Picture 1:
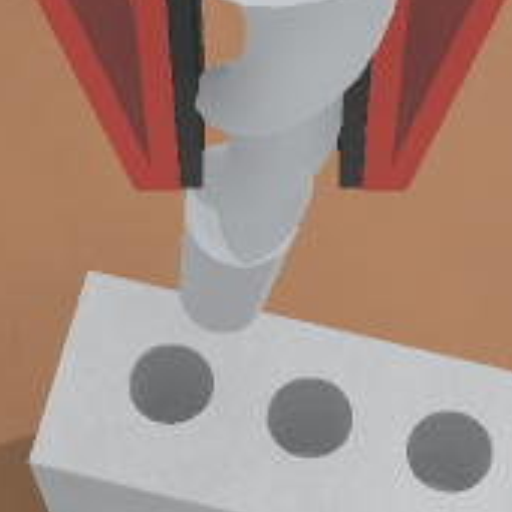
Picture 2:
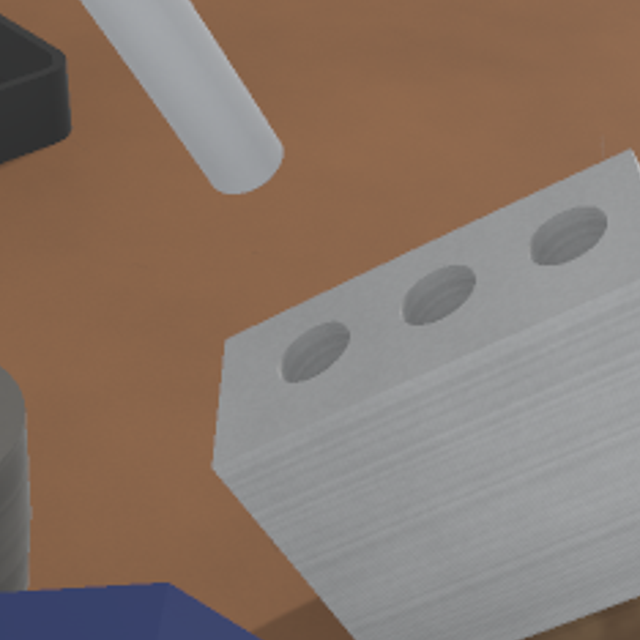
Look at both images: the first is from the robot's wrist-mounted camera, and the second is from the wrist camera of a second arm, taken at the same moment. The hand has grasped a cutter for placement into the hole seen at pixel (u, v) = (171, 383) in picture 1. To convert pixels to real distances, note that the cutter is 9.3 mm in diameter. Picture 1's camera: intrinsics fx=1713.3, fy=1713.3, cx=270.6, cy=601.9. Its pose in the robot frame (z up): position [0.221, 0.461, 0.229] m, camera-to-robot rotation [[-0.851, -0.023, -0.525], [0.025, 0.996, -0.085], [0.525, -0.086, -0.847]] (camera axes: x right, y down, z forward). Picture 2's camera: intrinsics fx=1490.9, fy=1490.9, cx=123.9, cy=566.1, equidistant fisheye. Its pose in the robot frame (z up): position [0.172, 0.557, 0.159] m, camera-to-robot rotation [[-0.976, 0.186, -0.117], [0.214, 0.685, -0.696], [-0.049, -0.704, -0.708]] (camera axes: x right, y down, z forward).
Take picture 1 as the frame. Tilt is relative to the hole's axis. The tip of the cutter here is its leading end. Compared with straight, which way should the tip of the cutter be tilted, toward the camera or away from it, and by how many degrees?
Toward the camera, 18°

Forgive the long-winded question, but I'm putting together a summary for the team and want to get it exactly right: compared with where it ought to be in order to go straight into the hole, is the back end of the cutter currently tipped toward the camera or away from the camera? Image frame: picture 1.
Toward

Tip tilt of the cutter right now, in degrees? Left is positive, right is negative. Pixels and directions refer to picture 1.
+2°

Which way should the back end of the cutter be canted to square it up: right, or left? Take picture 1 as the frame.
It should be canted left.

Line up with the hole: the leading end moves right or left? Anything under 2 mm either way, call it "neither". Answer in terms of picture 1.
left

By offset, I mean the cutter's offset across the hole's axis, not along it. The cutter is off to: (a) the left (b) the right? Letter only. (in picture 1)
b
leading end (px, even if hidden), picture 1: [222, 291]
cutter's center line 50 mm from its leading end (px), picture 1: [244, 203]
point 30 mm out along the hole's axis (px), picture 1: [155, 274]
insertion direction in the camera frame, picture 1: [0.00, 0.26, 0.97]
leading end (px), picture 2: [249, 168]
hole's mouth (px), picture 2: [313, 351]
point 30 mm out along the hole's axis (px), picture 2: [177, 172]
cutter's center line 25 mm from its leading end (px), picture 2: [149, 19]
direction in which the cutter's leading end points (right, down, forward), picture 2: [0.47, 0.44, 0.76]
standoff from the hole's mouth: 2.52 cm
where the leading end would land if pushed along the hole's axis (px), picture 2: [359, 320]
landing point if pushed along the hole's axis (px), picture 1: [228, 380]

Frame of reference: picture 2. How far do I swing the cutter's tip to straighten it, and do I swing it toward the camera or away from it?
18°, toward the camera

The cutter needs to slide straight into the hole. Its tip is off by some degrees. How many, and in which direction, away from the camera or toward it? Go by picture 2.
18 degrees, away from the camera.
